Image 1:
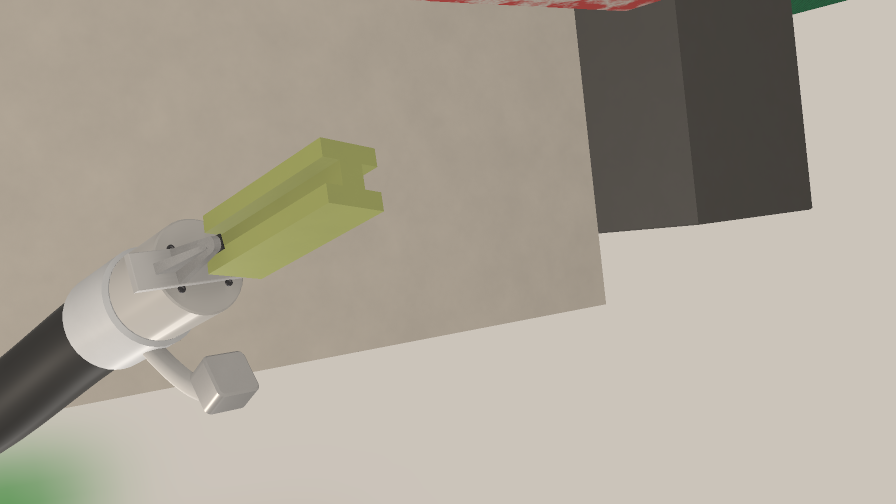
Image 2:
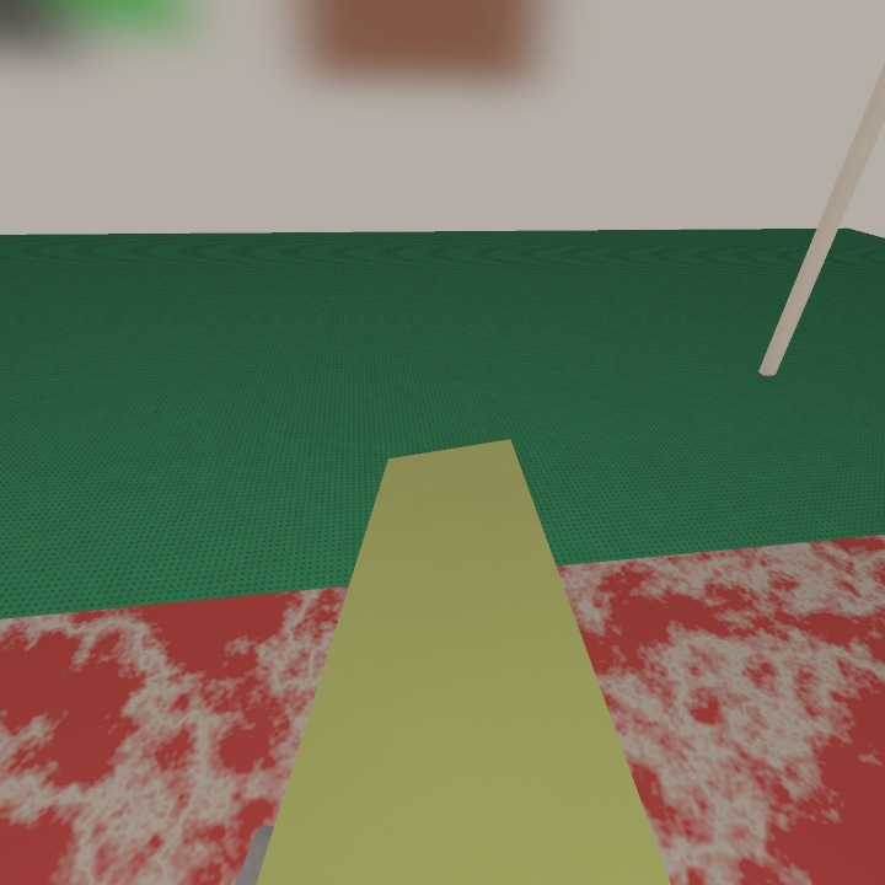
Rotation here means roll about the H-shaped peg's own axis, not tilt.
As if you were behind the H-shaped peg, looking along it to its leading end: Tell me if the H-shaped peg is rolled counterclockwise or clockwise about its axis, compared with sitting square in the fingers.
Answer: Counterclockwise

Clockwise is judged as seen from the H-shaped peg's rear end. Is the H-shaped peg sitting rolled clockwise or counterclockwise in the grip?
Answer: Counterclockwise
